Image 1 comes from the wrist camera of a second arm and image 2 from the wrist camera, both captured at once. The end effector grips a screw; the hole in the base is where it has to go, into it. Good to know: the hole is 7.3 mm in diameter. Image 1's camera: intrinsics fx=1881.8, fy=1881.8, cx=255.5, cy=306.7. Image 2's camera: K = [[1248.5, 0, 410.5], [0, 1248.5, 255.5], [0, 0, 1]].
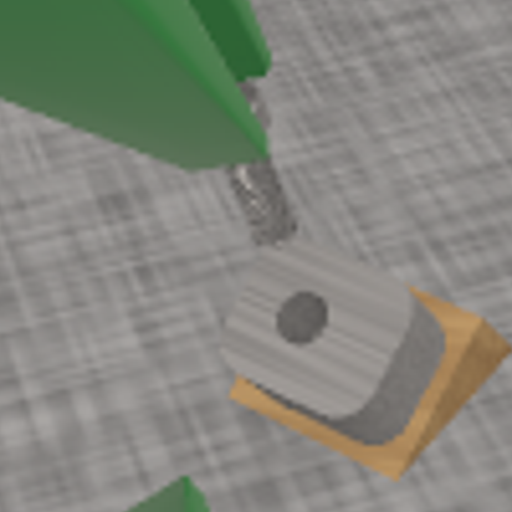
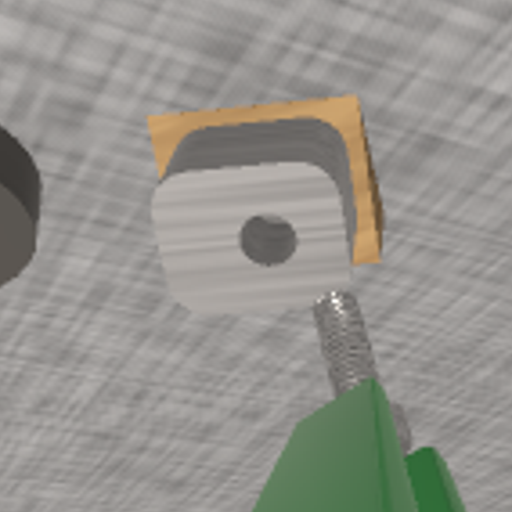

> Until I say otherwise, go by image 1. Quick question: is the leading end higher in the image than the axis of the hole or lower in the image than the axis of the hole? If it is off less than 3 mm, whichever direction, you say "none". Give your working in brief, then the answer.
Leading end at (275, 234), hole at (302, 318)
Gap along the axis ≈ 3.5 mm
Pushed straight in, it lands at (284, 243)
Its miss has a component of 77.2 px toward the top of the picture
Scale that way ≈ 7.13 px/mm
Offset = 77.2 / 7.13 = 10.8 mm
Answer: higher
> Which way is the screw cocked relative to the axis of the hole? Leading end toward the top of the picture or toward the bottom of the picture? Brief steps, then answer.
Leading end at (275, 234)
10 mm back along its center line: (253, 176)
If it were straight, that would be at (247, 208)
The difference has a component of 35.1 px toward the top of the picture
At about 7.26 px/mm, that's 35.1 / 7.26 = 4.8 mm
Its rear end leans asin(4.8 / 10) = 29° that way, so its leading end points toward the bottom of the picture
Answer: down
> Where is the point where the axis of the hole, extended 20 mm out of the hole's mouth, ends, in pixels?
(246, 269)
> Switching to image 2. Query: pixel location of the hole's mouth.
(268, 240)
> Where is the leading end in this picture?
(334, 304)
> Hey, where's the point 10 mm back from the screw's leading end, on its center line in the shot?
(352, 369)
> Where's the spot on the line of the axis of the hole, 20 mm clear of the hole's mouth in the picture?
(247, 319)
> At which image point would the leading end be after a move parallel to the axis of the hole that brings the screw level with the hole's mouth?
(336, 291)
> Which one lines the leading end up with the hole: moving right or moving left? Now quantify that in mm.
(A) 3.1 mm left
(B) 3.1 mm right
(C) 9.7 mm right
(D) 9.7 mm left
D
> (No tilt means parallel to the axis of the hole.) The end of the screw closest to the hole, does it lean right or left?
It leans left.
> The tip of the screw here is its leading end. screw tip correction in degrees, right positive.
20
